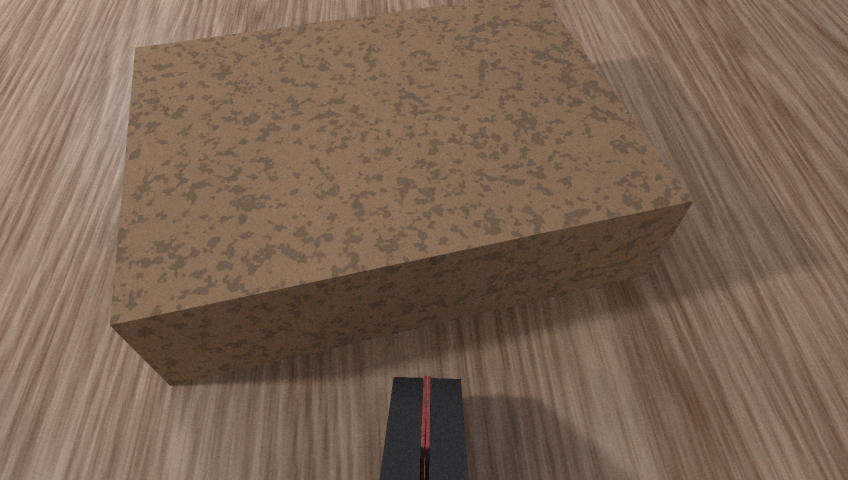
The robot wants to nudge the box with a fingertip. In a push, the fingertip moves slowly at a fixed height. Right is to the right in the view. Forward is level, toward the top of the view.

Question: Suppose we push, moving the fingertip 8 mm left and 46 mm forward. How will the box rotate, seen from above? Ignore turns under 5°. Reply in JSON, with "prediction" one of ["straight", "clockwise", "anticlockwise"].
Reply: {"prediction": "straight"}

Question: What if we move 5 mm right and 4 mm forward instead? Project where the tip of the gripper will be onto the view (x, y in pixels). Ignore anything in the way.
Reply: (444, 386)
